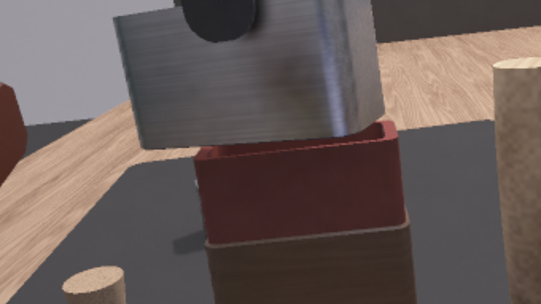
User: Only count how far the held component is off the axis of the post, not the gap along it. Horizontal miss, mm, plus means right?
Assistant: -8.3 mm

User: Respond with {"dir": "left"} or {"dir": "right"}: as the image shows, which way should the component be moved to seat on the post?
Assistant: {"dir": "right"}

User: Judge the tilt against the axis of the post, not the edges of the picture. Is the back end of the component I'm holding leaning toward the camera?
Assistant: No.

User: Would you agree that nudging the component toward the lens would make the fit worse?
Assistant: Yes

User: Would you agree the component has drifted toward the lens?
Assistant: Yes

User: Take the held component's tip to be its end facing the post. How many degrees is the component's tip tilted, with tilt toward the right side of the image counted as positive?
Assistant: 1.6°

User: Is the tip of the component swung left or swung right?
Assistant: It's swung right.
